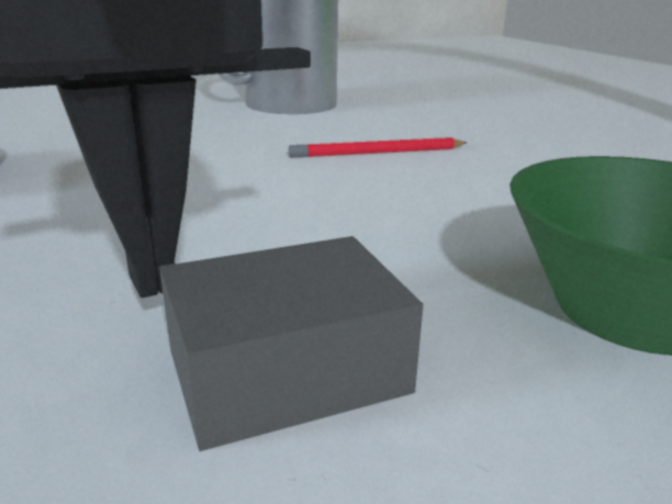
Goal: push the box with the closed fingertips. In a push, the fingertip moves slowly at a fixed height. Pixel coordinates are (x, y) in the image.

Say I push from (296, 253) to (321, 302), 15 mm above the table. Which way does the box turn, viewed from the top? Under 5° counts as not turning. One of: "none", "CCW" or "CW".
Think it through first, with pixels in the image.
In the image, it goes mostly down.
The center of mass is at (286, 329).
The push's line passes right of the center of mass.
Pushing down, right of the center of mass, turns it clockwise.
Answer: CW
